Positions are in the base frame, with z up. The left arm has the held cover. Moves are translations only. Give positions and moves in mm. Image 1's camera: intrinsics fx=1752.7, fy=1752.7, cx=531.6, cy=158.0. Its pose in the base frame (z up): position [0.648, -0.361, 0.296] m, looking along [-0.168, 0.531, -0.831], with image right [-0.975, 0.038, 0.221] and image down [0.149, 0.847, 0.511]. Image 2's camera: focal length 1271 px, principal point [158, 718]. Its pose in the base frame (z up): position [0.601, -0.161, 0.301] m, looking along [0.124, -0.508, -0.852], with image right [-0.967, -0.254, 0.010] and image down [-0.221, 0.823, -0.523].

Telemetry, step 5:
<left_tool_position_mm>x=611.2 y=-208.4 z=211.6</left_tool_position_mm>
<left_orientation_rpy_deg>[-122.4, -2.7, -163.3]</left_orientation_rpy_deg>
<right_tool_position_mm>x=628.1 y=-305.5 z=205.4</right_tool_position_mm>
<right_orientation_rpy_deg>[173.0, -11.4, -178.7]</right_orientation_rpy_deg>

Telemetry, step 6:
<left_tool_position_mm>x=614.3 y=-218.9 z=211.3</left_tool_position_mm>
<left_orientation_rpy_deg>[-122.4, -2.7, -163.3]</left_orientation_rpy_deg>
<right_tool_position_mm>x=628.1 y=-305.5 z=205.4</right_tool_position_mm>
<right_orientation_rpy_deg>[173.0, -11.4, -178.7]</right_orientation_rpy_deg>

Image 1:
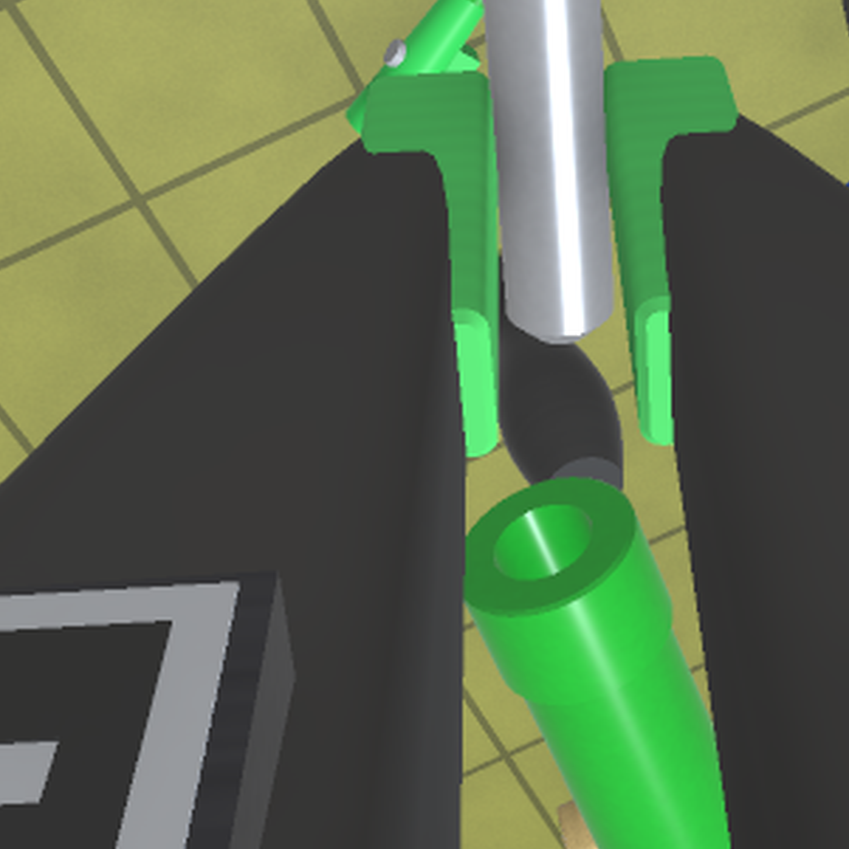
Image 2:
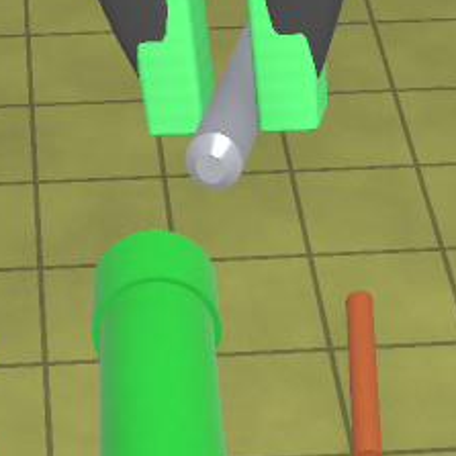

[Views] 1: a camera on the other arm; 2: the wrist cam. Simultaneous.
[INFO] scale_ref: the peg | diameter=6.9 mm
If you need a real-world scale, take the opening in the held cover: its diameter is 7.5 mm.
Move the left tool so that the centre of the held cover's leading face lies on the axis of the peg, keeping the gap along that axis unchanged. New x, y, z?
x=612.7 y=-219.2 z=214.6

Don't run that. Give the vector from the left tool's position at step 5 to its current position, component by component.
x=3.1 y=-10.5 z=-0.3
